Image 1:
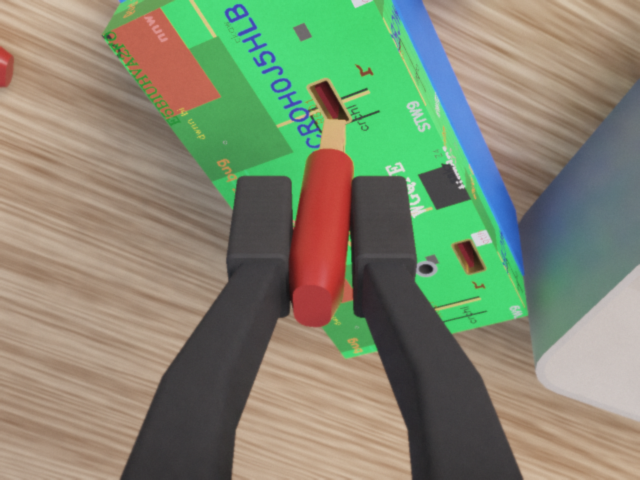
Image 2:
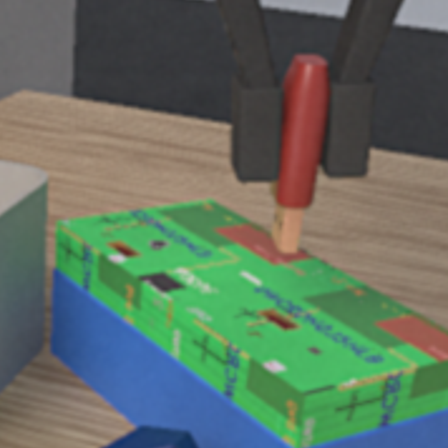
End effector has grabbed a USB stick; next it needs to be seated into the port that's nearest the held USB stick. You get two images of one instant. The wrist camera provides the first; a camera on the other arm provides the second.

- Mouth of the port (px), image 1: (329, 103)
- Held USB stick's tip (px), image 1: (334, 142)
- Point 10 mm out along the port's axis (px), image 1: (325, 128)
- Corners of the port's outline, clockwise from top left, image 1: (308, 86), (326, 79), (350, 120), (332, 126)
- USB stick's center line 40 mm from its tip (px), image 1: (315, 282)
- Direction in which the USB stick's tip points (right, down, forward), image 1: [0.09, -0.68, 0.73]
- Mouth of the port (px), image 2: (278, 319)
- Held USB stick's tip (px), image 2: (284, 244)
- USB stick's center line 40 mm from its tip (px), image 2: (307, 83)
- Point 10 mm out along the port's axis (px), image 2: (283, 285)
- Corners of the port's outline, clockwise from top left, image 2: (257, 312), (271, 309), (299, 327), (285, 330)
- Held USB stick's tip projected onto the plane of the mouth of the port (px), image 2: (271, 330)
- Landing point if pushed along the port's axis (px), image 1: (342, 79)
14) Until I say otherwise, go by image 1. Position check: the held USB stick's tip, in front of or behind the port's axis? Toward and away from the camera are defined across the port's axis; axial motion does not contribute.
In front
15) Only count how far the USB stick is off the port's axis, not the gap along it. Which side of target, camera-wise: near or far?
Near.
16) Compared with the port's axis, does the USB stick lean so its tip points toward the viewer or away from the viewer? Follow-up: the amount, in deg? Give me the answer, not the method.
0°
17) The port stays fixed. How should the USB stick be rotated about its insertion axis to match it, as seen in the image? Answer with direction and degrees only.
counterclockwise 27 degrees
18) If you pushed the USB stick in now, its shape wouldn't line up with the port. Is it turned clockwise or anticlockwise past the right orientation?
It's turned clockwise past it.
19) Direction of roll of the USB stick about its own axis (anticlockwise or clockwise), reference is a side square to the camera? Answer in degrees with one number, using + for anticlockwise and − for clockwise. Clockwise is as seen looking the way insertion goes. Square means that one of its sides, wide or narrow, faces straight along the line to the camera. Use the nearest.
6
